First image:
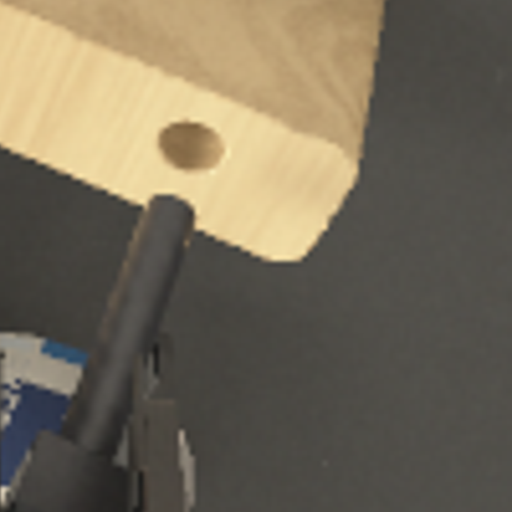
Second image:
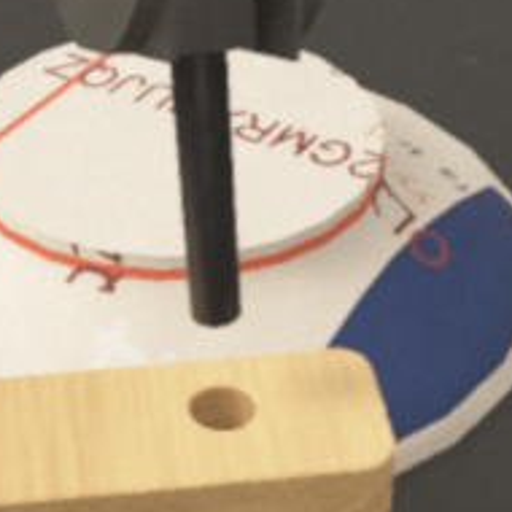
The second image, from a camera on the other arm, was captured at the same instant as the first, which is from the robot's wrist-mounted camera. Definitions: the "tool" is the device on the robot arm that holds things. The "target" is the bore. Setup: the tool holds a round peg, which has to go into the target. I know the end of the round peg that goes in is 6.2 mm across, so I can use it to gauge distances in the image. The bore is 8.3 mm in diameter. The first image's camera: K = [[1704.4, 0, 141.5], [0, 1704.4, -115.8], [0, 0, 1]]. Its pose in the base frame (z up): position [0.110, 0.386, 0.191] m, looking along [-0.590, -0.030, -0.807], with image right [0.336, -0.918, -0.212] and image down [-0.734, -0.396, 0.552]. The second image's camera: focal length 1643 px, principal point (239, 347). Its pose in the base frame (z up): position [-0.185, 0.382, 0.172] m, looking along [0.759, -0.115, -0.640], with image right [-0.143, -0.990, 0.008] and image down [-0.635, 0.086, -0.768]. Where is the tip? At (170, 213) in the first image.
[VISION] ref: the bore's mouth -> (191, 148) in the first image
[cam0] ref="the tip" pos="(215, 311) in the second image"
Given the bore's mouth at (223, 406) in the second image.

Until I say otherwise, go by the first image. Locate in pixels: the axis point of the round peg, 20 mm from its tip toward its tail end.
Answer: (124, 342)

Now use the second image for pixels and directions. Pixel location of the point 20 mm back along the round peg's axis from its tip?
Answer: (206, 171)

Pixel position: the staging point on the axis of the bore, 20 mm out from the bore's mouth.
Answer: (223, 276)

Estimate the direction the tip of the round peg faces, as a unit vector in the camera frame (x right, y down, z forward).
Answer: [0.04, 0.76, 0.65]

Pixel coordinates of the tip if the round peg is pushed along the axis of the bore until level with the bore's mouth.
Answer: (216, 396)

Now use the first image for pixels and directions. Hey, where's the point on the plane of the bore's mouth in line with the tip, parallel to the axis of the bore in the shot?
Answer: (192, 136)

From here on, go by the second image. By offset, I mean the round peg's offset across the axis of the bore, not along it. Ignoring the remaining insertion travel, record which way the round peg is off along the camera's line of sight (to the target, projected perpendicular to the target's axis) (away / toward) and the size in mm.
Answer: Away, 1.9 mm

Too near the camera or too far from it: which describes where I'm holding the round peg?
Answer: Too far from it.

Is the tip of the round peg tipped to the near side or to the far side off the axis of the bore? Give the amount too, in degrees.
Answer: Far side, 0.9°

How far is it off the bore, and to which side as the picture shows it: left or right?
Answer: 0.9 mm to the left

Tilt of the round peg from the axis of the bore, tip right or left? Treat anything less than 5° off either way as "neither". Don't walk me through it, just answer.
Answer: neither

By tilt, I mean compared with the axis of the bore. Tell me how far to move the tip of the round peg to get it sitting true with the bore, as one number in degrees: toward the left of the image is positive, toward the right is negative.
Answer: 2.9°
